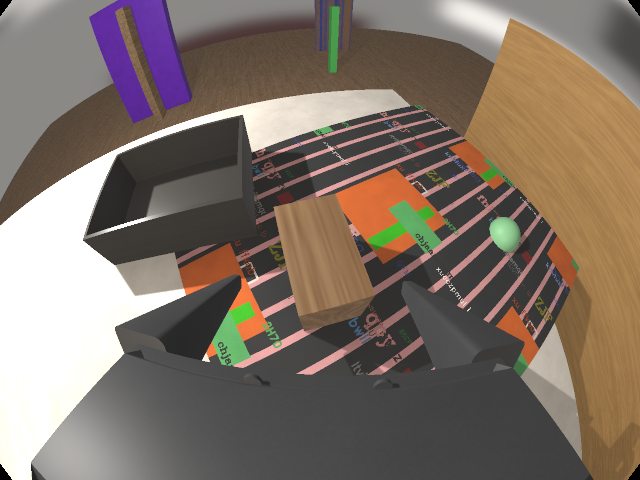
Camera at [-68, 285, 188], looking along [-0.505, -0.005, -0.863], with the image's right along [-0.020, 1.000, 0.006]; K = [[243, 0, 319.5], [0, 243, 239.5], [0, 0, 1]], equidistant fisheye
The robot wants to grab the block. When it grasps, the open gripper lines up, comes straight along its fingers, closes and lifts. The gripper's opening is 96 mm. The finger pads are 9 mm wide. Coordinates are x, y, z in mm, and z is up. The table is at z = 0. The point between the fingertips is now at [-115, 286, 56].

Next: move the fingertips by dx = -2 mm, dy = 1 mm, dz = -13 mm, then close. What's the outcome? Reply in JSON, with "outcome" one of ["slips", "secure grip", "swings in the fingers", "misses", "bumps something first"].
{"outcome": "secure grip"}

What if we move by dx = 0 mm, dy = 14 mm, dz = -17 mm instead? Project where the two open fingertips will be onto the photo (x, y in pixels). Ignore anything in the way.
[268, 291] and [413, 295]

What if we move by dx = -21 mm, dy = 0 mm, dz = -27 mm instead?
[256, 267] and [387, 272]

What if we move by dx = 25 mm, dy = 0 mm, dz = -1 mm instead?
[236, 322] and [405, 328]

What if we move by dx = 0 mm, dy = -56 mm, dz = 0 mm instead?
[166, 275] and [307, 286]

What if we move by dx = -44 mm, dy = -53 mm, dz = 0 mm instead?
[186, 220] and [315, 223]

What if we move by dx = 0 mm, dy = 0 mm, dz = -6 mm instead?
[243, 284] and [399, 290]

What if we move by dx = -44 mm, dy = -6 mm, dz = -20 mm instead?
[251, 235] and [379, 240]
